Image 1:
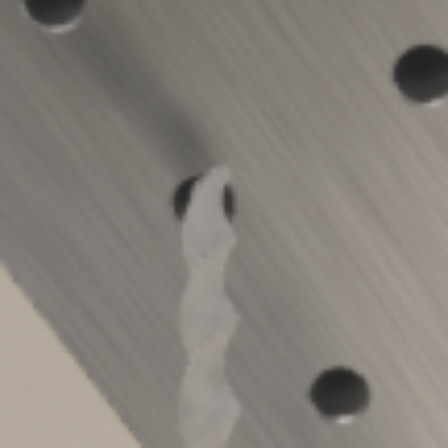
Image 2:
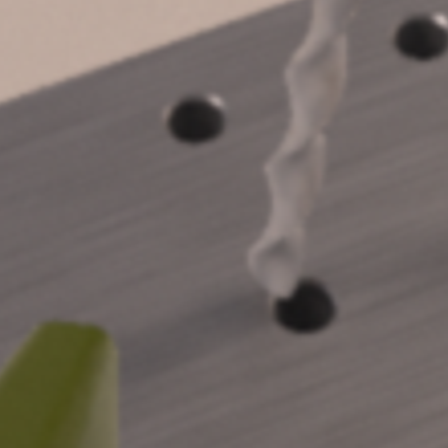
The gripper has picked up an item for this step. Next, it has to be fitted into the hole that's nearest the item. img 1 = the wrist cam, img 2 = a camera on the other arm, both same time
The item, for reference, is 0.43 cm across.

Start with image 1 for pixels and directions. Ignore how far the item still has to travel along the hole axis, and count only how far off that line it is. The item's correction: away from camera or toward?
Away from the camera.
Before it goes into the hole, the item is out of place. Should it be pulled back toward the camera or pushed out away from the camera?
Pushed out
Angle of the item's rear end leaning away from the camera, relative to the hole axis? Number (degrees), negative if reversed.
8
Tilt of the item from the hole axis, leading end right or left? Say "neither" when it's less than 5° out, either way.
neither
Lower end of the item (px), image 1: (210, 184)
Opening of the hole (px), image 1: (202, 204)
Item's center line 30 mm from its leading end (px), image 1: (209, 415)
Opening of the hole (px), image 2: (303, 305)
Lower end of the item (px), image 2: (270, 278)
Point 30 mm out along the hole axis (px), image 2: (302, 51)
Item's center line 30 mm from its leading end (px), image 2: (327, 17)
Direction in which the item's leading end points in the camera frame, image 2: [-0.13, 0.61, 0.79]
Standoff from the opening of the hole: 2 mm
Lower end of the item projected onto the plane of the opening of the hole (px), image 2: (271, 294)
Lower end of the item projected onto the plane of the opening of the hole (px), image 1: (210, 174)
